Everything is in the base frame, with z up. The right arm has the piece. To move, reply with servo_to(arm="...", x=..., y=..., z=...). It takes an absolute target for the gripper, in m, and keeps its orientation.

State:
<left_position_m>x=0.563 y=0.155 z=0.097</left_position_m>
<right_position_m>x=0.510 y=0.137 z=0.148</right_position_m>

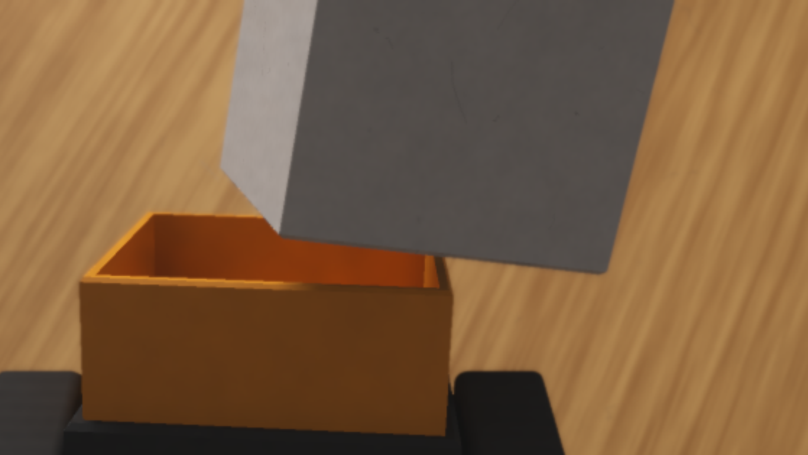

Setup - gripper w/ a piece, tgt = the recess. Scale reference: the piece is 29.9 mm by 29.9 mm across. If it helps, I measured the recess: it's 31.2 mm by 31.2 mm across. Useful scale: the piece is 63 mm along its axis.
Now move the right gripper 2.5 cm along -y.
servo_to(arm="right", x=0.510, y=0.112, z=0.148)
